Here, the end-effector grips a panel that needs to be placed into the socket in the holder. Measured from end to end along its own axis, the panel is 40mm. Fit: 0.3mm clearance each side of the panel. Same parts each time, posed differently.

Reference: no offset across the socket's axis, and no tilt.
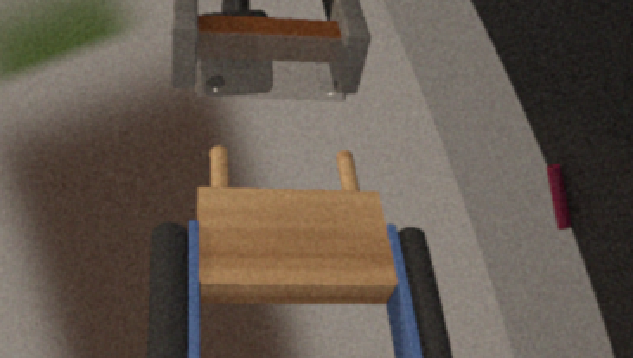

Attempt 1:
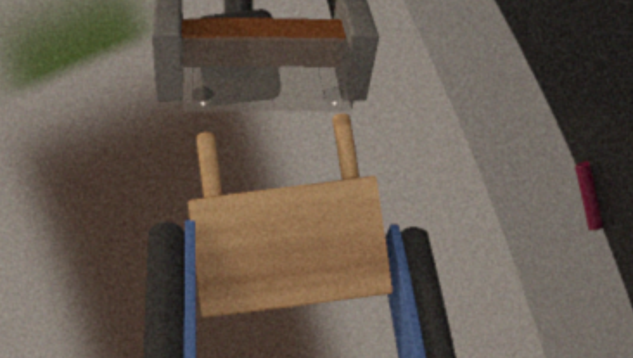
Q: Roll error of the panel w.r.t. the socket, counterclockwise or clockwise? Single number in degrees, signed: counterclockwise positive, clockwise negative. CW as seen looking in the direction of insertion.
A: +10
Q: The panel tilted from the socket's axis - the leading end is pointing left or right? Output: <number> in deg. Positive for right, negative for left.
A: -2
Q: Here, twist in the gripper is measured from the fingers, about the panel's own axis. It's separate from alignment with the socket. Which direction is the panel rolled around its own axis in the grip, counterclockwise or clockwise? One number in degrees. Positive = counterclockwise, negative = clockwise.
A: +10

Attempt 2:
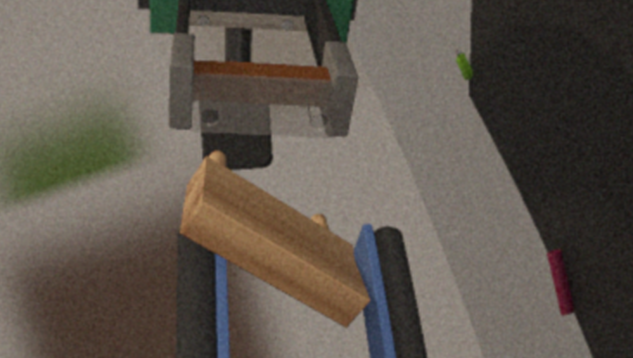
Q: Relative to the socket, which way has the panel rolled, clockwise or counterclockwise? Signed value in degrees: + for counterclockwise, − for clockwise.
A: -29
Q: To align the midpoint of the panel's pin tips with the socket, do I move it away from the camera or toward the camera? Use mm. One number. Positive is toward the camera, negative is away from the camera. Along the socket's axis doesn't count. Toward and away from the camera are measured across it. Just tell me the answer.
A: +3.5
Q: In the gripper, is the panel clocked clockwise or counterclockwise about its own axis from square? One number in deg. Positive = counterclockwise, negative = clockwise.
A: -30

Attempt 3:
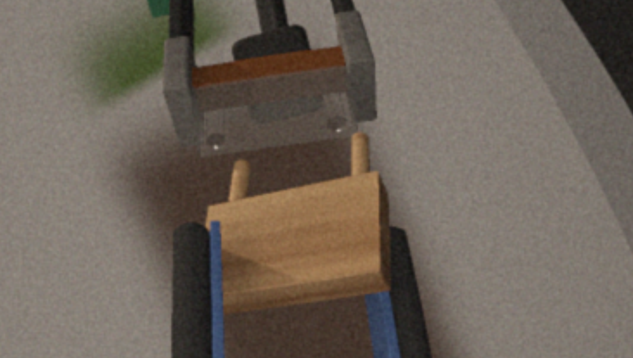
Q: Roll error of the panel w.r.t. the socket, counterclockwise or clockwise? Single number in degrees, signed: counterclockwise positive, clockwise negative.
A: +16
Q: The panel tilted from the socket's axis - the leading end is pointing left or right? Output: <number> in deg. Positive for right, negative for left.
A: +9
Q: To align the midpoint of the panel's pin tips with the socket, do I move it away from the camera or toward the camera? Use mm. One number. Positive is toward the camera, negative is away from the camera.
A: -0.3
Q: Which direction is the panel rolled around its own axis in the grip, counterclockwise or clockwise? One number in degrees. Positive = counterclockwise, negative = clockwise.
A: +30

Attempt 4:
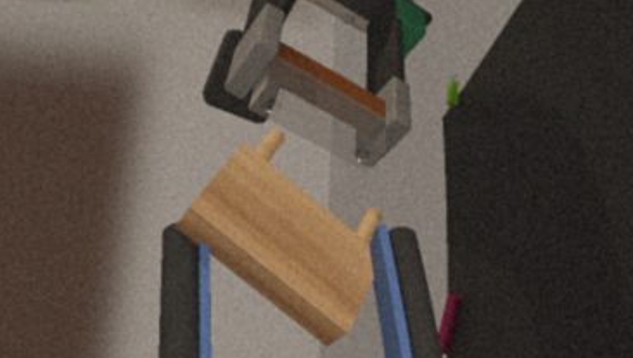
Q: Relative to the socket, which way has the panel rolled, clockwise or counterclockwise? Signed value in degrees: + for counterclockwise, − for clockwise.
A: +1
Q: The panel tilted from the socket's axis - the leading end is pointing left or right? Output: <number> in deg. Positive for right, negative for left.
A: +16
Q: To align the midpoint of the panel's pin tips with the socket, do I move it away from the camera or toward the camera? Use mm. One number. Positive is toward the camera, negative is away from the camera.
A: -11.8
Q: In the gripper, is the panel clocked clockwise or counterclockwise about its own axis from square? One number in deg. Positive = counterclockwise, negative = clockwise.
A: -26

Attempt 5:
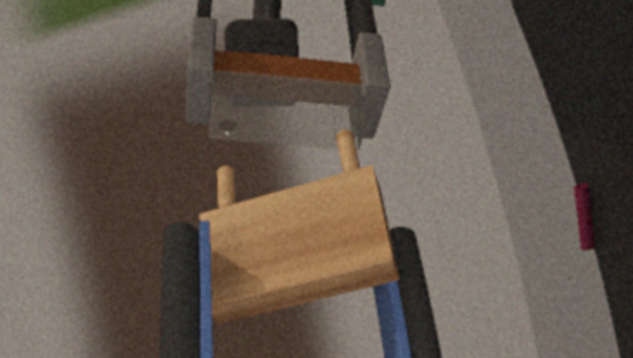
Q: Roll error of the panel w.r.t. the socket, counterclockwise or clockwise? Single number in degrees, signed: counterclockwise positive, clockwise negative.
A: +26
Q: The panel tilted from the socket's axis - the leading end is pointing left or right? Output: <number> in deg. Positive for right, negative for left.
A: -5
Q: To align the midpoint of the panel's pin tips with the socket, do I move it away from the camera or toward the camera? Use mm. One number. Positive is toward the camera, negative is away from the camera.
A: -6.9
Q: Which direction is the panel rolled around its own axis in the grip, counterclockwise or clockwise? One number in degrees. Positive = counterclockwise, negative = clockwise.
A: +26

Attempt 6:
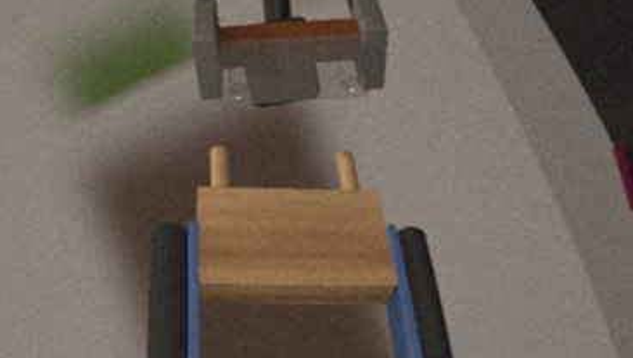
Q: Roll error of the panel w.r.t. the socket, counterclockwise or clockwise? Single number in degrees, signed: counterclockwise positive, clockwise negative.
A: -9
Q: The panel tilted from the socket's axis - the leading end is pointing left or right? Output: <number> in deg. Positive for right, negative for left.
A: -1
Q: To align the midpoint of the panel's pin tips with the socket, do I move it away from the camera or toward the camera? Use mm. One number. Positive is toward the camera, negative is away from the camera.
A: -1.9
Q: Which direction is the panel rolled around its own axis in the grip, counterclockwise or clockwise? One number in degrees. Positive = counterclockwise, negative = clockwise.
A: 0

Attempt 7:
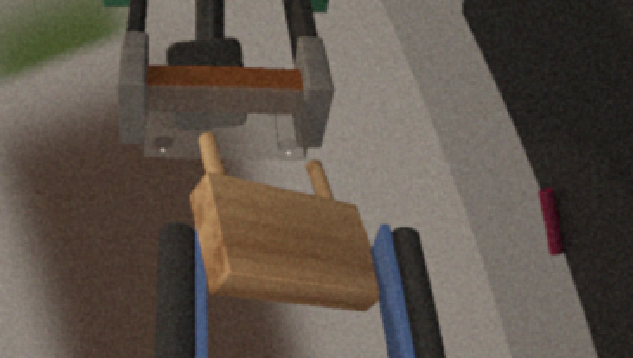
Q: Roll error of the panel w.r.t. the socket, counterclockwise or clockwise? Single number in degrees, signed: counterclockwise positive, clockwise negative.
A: -25
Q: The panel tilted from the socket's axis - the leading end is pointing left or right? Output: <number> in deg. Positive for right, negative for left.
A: -9
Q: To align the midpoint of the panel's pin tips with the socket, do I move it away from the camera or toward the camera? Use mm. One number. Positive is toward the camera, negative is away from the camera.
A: -1.4
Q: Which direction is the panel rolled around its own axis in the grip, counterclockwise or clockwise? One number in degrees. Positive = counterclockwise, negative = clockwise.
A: -26
